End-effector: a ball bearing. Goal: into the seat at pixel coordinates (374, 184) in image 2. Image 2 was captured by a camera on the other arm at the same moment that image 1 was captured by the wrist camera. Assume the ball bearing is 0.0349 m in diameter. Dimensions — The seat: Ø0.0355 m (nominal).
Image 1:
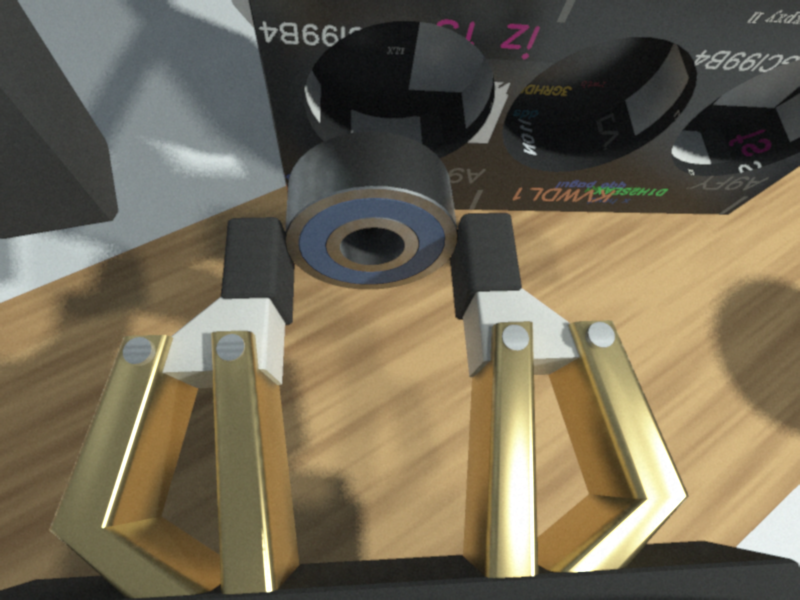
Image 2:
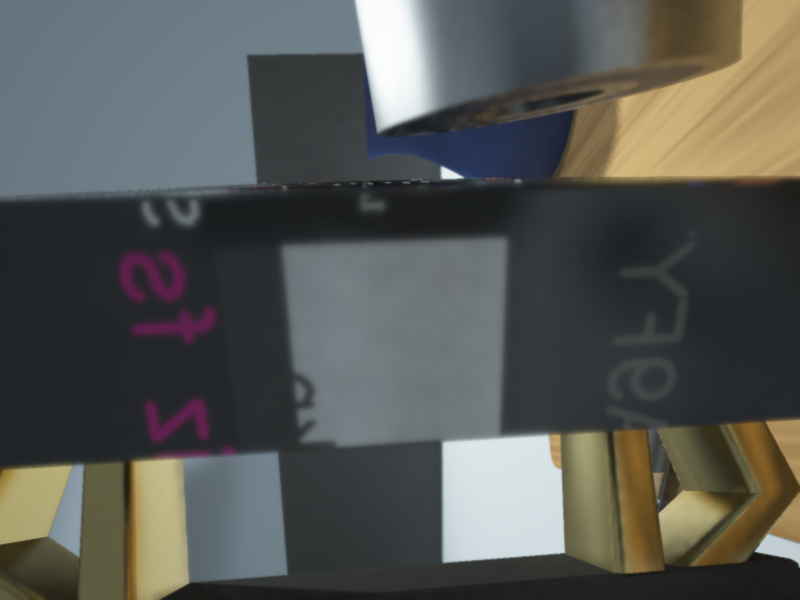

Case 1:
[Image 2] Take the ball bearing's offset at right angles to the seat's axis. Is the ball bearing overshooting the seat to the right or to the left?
right
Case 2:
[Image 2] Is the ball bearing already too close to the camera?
Yes
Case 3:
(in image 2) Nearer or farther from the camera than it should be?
nearer
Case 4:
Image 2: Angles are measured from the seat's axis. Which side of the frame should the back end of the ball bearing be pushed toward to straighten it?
Right
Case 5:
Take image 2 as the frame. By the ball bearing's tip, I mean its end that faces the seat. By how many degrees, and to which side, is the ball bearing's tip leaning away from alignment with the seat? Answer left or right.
8 degrees, right
